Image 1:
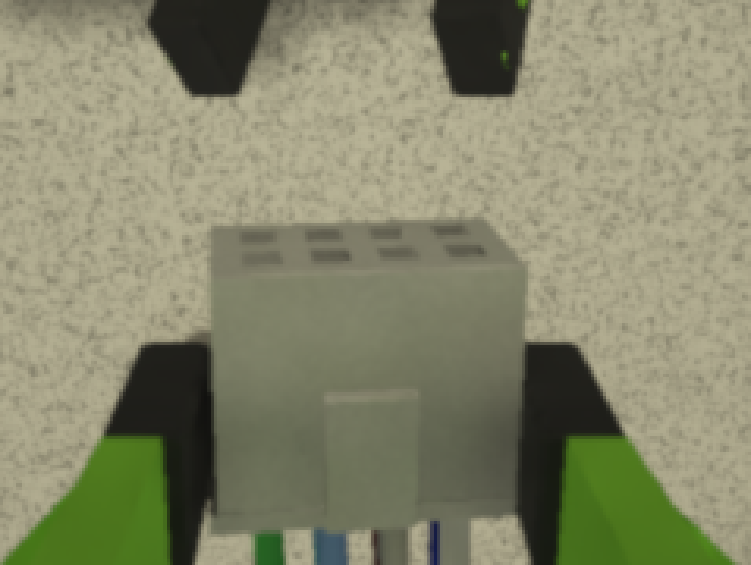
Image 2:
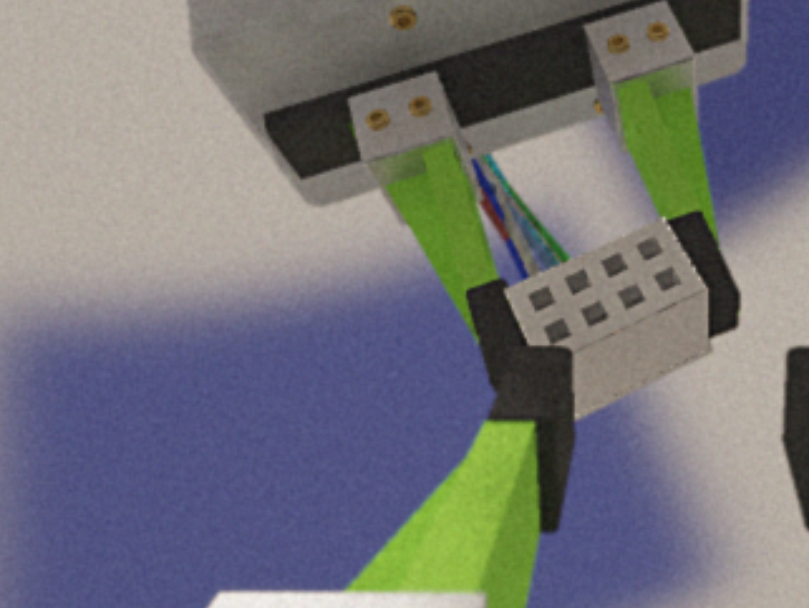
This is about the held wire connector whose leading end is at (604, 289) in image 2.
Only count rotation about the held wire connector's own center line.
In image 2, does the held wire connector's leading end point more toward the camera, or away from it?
toward
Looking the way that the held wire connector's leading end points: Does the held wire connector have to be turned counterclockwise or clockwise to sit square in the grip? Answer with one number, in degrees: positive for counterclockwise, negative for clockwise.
6
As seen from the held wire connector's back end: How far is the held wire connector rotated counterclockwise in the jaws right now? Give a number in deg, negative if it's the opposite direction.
-6
